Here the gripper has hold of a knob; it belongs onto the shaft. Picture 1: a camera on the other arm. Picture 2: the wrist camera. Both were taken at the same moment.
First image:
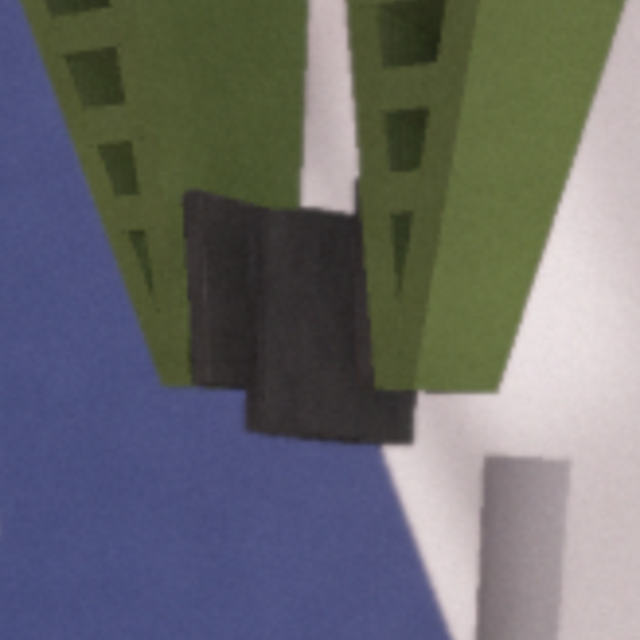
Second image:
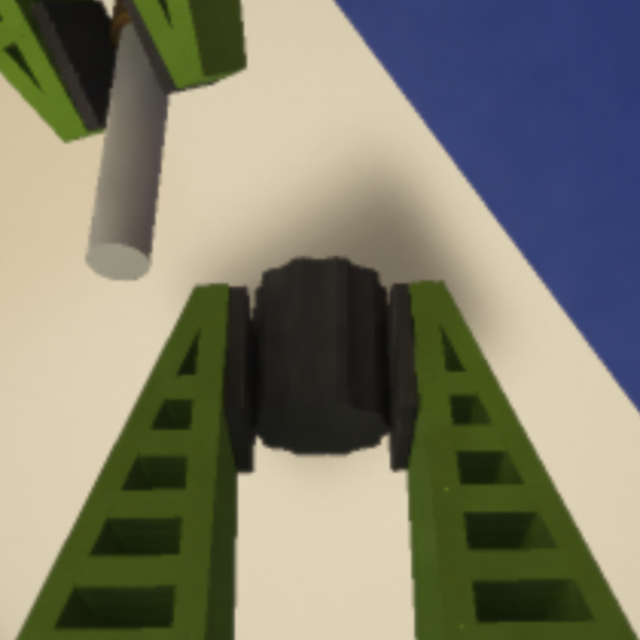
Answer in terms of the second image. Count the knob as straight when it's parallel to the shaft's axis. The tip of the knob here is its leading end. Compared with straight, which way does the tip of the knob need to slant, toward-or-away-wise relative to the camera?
Away from the camera
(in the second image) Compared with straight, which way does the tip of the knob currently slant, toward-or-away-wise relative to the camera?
Toward the camera
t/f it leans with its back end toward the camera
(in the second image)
false
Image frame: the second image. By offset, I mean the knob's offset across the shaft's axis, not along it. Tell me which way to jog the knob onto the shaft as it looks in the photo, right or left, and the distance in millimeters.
Left, 27 millimeters
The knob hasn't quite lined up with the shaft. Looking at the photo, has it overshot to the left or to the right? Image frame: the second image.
It has overshot to the right.
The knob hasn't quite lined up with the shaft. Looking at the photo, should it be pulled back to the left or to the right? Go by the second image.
It should be pulled back to the left.
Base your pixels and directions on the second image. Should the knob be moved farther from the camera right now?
No
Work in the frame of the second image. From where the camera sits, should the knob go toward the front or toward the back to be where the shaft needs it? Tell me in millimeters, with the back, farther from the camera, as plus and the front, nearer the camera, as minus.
-2 mm
